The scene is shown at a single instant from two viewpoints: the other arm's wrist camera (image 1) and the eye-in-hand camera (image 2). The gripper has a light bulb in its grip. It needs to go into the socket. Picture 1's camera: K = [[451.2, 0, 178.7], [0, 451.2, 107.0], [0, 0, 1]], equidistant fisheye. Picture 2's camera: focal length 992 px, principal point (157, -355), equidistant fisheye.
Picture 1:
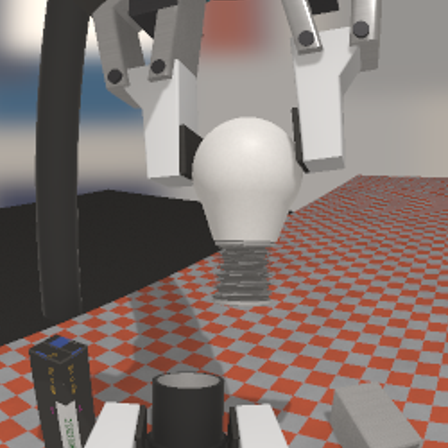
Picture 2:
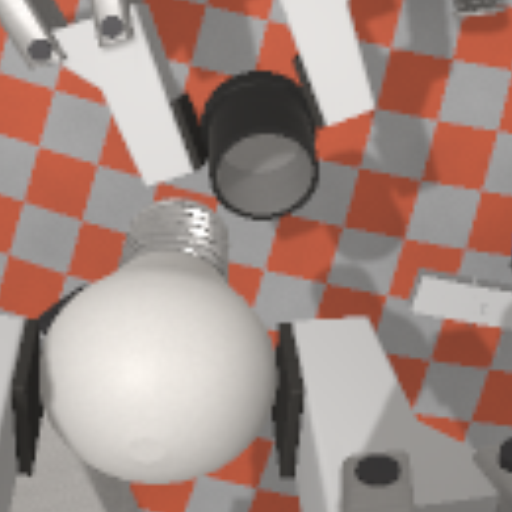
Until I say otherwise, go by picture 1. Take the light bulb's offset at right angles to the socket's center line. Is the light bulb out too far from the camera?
No

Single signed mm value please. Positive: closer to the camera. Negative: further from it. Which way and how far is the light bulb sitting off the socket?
5.2

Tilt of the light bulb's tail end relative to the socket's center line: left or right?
right

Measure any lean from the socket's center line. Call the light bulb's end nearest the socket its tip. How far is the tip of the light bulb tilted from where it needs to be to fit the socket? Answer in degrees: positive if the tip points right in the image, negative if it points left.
-3°
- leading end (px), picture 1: (242, 303)
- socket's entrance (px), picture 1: (188, 380)
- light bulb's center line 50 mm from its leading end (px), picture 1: (248, 124)
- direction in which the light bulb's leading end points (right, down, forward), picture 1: [-0.06, 0.95, -0.31]
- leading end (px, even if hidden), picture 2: (178, 238)
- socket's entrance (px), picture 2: (264, 175)
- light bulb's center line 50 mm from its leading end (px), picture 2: (147, 443)
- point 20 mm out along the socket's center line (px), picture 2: (271, 231)
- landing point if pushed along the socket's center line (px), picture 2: (181, 173)
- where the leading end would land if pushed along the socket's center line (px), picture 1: (240, 385)
